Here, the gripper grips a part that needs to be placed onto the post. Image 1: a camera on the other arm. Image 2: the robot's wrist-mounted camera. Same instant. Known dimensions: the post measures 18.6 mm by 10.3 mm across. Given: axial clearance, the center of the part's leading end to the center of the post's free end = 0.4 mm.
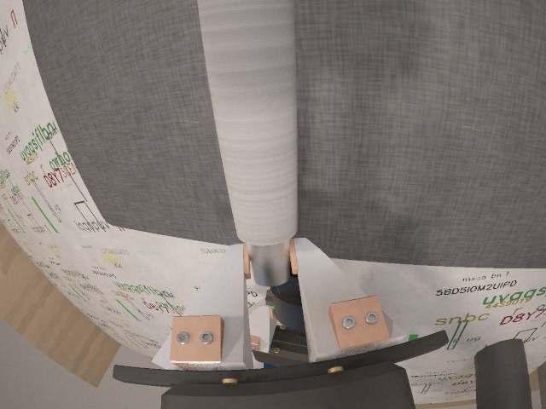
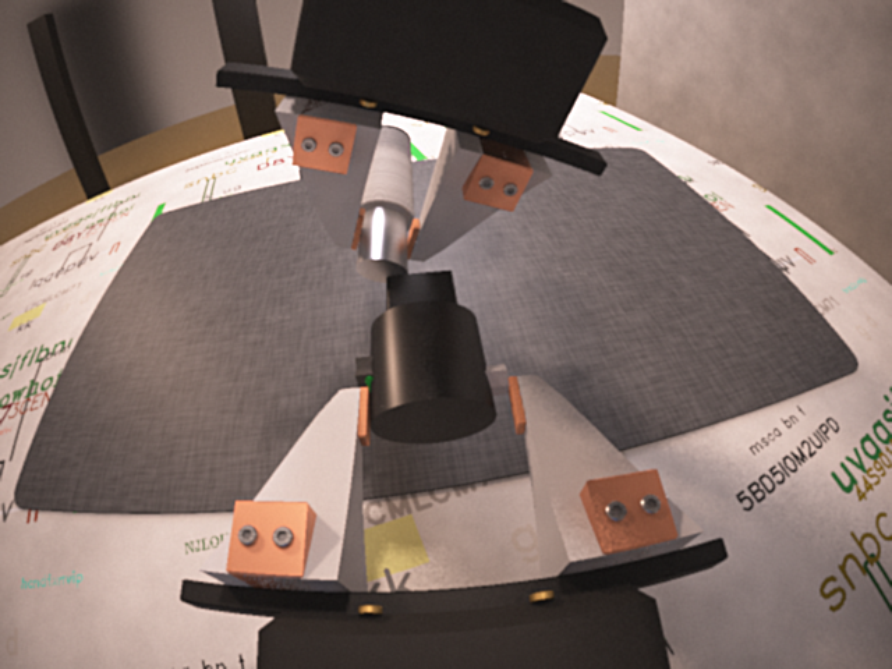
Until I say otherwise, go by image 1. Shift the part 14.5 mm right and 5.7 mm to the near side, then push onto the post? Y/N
No. That move goes the wrong way. Twist the part 19° clockwise, as seen from its tail end. Move the part 14.5 mm left and 5.7 mm to the near side. Then guide it straight on.

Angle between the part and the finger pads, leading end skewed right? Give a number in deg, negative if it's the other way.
-2

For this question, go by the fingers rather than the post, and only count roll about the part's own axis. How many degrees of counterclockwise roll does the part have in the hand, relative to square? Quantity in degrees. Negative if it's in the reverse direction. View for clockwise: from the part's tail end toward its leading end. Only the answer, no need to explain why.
0

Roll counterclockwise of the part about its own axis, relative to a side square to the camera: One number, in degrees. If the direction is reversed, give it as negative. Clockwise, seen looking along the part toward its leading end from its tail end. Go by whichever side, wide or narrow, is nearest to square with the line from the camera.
11
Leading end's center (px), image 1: (299, 268)
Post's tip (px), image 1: (271, 278)
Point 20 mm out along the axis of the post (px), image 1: (274, 297)
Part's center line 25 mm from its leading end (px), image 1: (299, 292)
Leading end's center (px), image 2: (420, 288)
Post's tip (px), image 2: (382, 271)
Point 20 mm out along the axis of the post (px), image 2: (380, 310)
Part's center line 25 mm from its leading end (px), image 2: (425, 339)
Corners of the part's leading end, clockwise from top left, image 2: (385, 275), (452, 269), (452, 300), (390, 306)
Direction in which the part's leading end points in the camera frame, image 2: [-0.10, -0.73, 0.68]
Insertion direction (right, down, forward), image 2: [-0.08, -0.72, 0.68]
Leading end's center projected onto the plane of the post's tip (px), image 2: (420, 287)
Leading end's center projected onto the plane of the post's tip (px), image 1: (299, 268)

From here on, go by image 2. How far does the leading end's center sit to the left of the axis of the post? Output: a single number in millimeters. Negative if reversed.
-13.5

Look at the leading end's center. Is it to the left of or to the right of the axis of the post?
Right
